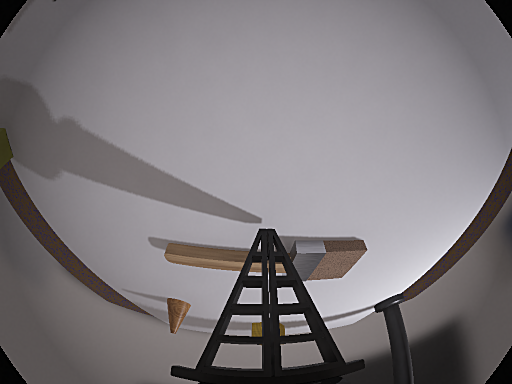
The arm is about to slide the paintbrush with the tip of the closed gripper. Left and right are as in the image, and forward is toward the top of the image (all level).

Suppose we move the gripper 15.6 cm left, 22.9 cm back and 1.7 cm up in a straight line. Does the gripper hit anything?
Yes
